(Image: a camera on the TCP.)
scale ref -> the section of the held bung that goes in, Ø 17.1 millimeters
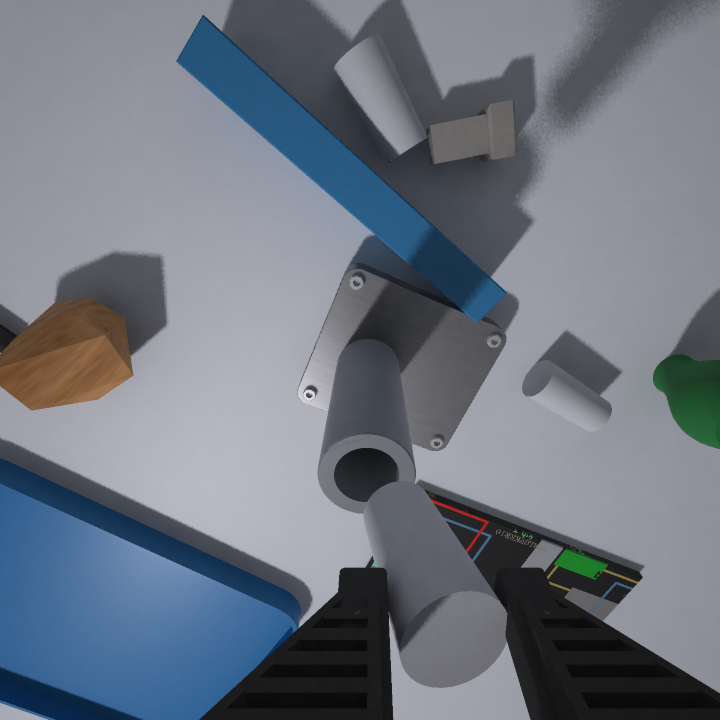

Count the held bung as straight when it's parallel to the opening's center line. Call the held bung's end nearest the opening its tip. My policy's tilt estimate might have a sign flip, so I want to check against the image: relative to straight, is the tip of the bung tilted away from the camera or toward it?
The tip is tilted away from the camera.

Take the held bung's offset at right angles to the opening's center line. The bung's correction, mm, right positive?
-7.3 mm

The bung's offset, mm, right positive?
7.3 mm

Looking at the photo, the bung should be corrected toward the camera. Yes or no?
No

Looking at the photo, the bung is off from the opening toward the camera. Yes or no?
Yes

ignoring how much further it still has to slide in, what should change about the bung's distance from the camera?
make it farther

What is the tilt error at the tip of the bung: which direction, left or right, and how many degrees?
Left, 12°

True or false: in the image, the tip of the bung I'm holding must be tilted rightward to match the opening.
True
